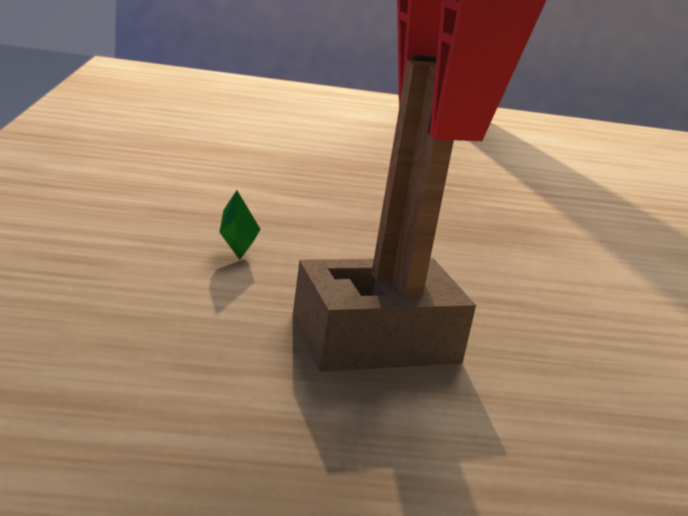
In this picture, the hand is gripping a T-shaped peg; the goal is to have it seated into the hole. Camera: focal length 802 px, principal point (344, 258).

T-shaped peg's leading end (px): (403, 284)
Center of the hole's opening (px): (364, 281)
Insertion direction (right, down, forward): [-0.14, 0.90, 0.41]
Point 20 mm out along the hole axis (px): (373, 226)
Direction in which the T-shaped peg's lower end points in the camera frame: [-0.14, 0.90, 0.41]
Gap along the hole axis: 0 mm
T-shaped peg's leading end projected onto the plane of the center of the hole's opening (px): (403, 285)
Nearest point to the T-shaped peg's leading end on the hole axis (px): (364, 280)

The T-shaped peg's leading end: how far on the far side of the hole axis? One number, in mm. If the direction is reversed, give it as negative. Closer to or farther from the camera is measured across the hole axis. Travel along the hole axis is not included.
+2

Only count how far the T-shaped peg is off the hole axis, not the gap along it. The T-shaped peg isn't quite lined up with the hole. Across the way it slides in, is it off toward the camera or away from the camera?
away

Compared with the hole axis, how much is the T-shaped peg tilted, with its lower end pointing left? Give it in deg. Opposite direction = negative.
0
